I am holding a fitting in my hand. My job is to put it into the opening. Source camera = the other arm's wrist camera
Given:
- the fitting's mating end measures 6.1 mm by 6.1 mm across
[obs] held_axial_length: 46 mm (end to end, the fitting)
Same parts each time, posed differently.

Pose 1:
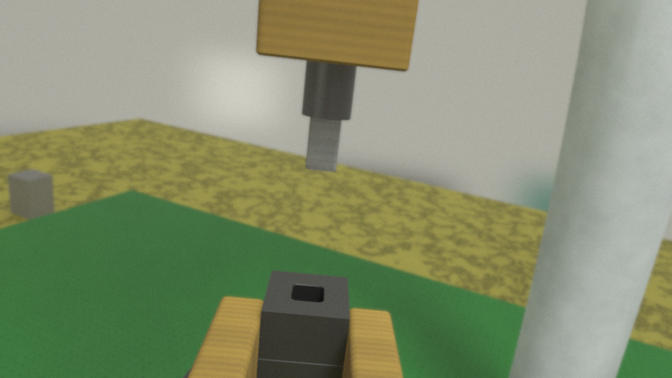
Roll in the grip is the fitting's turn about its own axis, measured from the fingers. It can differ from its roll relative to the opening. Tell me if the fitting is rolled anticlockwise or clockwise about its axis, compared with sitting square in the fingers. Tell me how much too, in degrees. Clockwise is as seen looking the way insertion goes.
0°

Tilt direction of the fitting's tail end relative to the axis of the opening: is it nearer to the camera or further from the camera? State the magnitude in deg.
0°

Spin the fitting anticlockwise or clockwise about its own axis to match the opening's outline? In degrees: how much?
0°

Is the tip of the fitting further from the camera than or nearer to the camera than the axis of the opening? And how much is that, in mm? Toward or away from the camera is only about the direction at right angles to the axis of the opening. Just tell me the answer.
0.0 mm
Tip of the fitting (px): (321, 167)
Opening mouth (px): (308, 292)
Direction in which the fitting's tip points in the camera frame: [-0.11, 0.95, 0.30]

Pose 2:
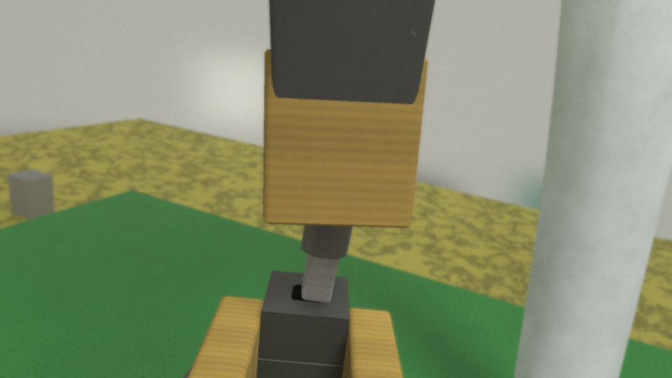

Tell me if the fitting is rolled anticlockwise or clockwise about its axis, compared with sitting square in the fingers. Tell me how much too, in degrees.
0°

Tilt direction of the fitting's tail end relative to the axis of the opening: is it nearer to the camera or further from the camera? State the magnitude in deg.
Nearer, 2°

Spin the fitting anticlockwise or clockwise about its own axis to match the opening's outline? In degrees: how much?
Clockwise, 3°

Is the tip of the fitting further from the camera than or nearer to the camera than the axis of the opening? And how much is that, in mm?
Nearer, 4.3 mm
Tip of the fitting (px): (315, 293)
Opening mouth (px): (308, 292)
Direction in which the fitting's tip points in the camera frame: [-0.18, 0.93, 0.33]

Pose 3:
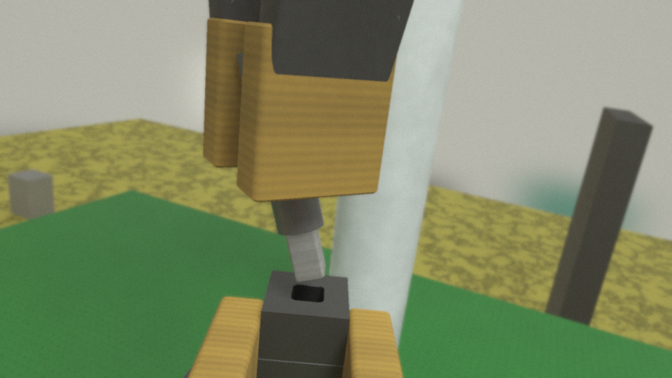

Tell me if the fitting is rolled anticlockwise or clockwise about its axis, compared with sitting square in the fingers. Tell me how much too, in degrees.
Clockwise, 30°

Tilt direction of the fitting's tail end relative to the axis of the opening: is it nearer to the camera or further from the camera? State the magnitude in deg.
Further, 3°

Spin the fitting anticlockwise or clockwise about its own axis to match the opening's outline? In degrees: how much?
Anticlockwise, 1°

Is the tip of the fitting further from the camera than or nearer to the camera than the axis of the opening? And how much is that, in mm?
Nearer, 3.7 mm
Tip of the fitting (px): (311, 274)
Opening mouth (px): (308, 292)
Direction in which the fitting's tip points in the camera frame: [0.19, 0.95, 0.25]

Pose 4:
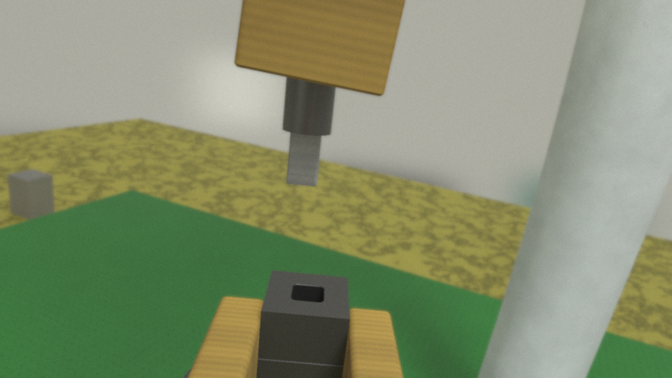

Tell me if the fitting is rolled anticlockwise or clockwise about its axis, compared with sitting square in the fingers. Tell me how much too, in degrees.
0°

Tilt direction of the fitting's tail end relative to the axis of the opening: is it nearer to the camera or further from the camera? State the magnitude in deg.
0°

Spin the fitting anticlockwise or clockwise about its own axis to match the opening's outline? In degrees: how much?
0°

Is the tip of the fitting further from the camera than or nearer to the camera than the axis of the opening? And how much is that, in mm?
Nearer, 0.1 mm
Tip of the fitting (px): (302, 181)
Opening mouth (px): (308, 292)
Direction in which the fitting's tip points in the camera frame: [-0.11, 0.95, 0.30]

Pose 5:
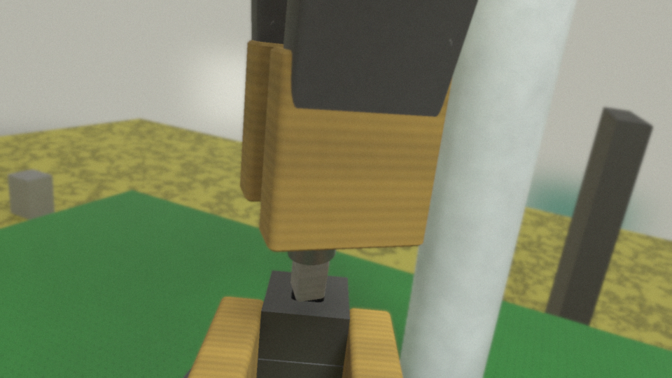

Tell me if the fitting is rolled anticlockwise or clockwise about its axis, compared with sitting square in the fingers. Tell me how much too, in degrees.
0°

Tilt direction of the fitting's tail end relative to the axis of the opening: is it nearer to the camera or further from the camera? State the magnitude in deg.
Nearer, 15°

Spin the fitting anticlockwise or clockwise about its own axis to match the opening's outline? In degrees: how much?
Clockwise, 19°

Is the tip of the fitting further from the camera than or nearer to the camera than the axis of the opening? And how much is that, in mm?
Nearer, 4.8 mm
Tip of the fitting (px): (307, 289)
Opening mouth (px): (308, 292)
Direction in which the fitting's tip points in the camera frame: [-0.12, 0.83, 0.54]

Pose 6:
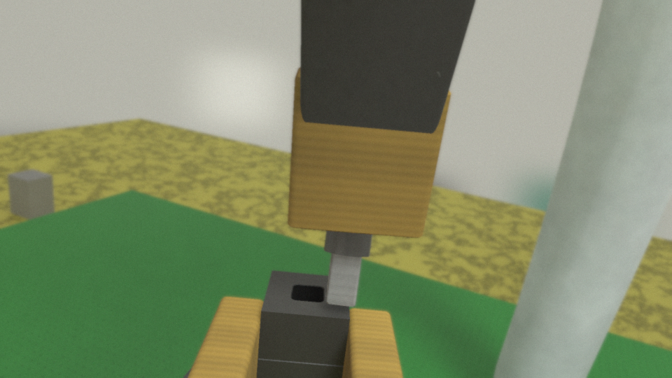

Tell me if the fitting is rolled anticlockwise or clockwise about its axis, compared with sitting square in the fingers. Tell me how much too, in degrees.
Clockwise, 1°

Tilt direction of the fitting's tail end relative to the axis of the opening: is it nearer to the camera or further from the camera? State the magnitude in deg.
Further, 16°

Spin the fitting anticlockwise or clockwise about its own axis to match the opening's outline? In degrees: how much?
0°

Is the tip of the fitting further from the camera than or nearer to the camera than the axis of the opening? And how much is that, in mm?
Nearer, 5.1 mm
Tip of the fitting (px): (340, 301)
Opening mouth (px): (308, 292)
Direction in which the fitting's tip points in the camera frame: [-0.13, 0.99, 0.03]

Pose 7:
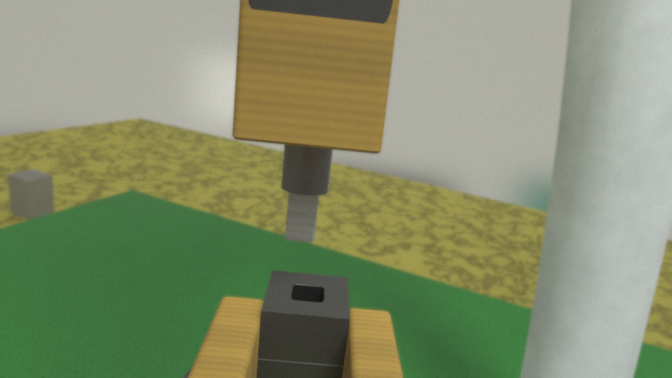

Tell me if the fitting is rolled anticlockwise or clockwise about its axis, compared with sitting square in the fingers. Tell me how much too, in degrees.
0°

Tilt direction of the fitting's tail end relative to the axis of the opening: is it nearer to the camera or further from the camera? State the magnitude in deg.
0°

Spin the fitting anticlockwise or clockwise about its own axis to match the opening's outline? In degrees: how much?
0°

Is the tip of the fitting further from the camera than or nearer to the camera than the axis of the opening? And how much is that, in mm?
0.0 mm
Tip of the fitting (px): (300, 235)
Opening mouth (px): (308, 292)
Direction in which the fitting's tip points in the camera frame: [-0.11, 0.95, 0.30]

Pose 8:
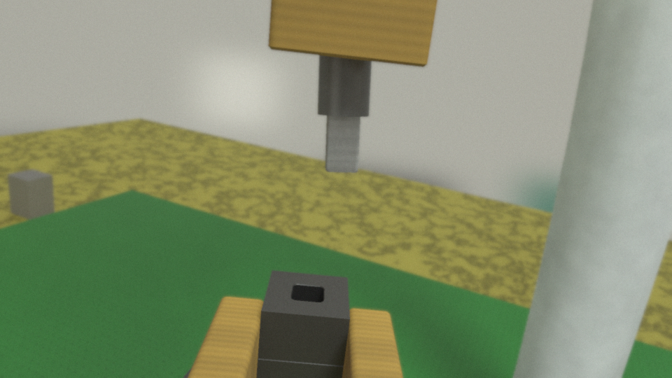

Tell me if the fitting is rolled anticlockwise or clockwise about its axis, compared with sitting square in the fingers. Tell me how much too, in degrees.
Anticlockwise, 2°

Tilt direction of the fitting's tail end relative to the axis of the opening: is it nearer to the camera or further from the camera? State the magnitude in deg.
Further, 5°

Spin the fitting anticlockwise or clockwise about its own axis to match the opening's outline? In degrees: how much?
Clockwise, 2°

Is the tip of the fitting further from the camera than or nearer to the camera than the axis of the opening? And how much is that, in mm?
Nearer, 5.5 mm
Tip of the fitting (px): (341, 169)
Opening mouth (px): (308, 292)
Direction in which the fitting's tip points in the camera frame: [-0.04, 0.98, 0.21]
